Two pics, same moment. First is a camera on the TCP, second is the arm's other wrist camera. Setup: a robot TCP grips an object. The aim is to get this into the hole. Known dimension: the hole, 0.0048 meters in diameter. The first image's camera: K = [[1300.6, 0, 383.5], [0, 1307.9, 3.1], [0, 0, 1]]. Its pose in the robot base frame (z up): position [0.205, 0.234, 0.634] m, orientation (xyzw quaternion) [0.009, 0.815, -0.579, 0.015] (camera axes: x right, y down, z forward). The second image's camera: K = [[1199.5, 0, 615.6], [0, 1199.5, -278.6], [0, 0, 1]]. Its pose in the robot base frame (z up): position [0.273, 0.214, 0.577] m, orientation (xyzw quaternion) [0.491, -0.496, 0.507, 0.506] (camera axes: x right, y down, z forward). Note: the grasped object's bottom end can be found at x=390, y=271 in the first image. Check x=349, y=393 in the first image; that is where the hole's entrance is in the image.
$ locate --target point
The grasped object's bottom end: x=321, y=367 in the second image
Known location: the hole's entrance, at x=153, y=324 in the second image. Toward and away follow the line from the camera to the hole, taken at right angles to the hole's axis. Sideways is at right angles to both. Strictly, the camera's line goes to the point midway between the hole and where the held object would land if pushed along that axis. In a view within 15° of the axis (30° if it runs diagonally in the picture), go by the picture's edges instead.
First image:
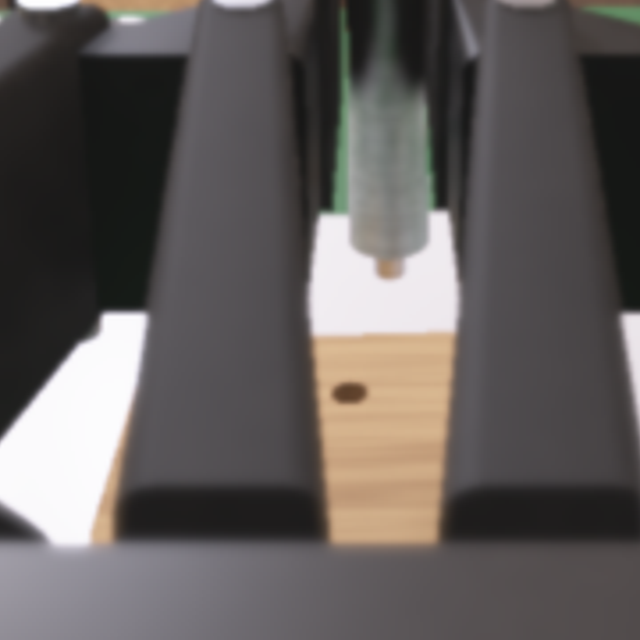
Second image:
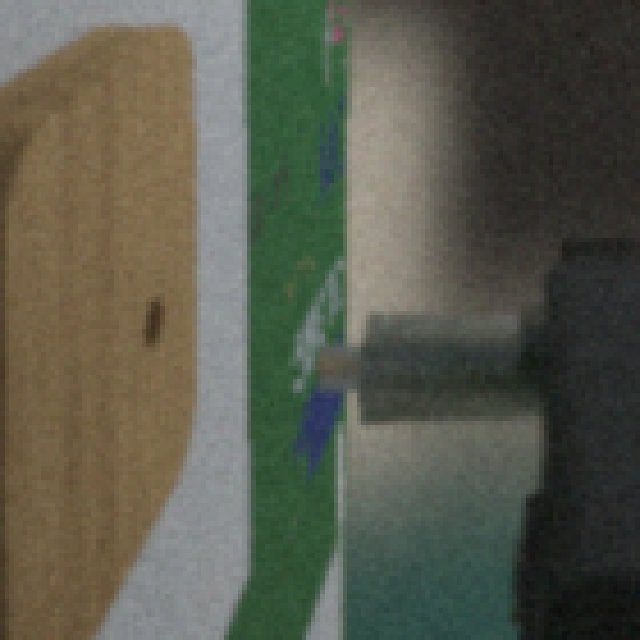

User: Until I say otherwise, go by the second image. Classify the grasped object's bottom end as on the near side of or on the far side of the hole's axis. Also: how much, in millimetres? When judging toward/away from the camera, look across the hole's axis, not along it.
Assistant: 4.3 mm to the far side
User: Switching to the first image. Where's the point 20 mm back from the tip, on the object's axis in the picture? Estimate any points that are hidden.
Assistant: x=387, y=122
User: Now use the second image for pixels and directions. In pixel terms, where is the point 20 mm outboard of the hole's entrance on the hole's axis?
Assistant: x=357, y=320
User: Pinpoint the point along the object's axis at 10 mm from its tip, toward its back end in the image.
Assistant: x=421, y=367
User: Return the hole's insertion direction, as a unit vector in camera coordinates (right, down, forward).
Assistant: [-1.00, 0.01, -0.03]
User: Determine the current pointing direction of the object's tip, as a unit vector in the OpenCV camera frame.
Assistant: [-1.00, -0.01, -0.02]
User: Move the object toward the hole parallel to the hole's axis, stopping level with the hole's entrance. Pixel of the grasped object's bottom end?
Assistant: x=160, y=371
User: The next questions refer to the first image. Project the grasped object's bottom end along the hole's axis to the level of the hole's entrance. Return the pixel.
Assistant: x=394, y=382
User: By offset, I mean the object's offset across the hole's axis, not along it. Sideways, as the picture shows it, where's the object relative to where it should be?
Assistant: Too far right
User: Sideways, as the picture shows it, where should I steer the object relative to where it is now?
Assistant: Further left
